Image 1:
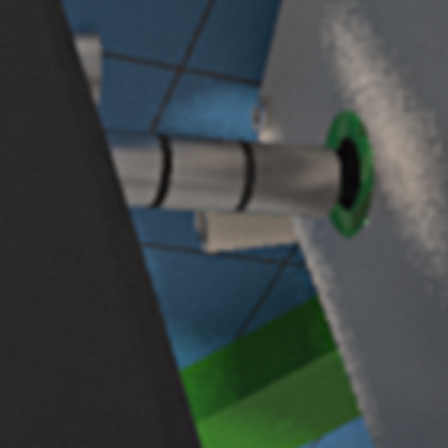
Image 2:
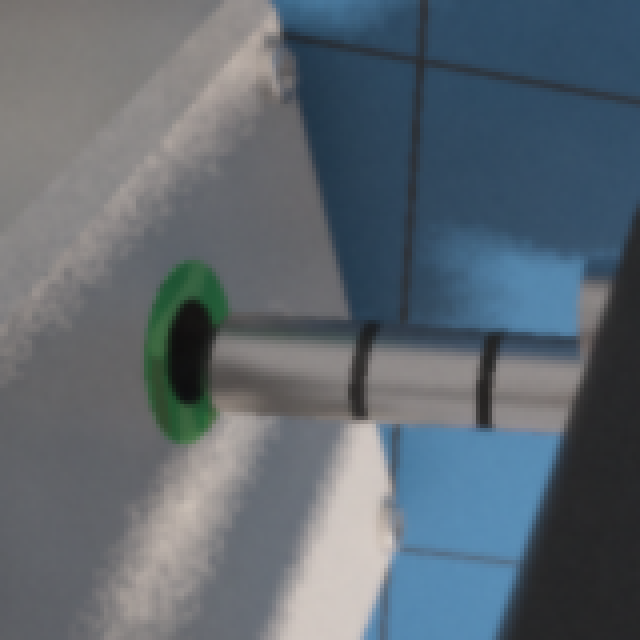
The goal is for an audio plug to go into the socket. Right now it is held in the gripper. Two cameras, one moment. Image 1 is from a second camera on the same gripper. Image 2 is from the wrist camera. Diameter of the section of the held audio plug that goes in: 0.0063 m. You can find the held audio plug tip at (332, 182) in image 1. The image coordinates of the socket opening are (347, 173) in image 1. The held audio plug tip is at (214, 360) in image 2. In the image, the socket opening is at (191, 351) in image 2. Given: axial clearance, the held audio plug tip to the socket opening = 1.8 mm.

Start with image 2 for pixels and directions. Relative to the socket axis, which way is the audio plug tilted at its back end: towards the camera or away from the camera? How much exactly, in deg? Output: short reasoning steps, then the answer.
If it were straight, the audio plug would be seen about 66° from end-on
It's seen about 70° from end-on
Its back end leans 70 - 66 = 4° away from the camera, so its tip points towards the camera
Final answer: away, 4°

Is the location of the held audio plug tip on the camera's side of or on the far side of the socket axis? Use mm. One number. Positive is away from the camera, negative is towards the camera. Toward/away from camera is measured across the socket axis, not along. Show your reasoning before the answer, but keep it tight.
Image 2: tip at (214, 360), socket at (191, 351)
Image 1: tip at (332, 182), socket at (347, 173)
Let g be the gap along the axis, d the offset away from image 2's camera, and s the offset downward in image 2
s ≈ 0.6 mm
In image 2 it looks 1.3 mm out along the axis: 0.91 g + 0.42 d = 1.3
In image 1 it looks 0.7 mm across the axis (down is positive): -0.99 d - 0.17 s = 0.7
Solving: g = 1.8 mm, d = -0.8 mm
Final answer: -0.8

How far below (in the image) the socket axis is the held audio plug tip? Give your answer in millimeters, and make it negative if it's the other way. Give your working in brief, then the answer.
Tip at (214, 360), socket at (191, 351)
Gap along the axis ≈ 1.8 mm
Pushed straight in, it lands at (184, 361)
Its miss has a component of 9.3 px down in the image
Scale that way ≈ 16.06 px/mm
Offset = 9.3 / 16.06 = 0.6 mm
Final answer: 0.6

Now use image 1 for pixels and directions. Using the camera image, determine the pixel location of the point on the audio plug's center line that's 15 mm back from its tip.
(176, 171)

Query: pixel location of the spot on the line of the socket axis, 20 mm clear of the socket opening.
(133, 179)

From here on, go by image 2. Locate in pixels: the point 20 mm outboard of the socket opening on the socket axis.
(514, 346)

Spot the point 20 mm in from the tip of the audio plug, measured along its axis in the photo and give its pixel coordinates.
(542, 383)

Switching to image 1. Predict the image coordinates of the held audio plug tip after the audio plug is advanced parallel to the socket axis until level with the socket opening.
(350, 181)

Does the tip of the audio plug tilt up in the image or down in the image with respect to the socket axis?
down
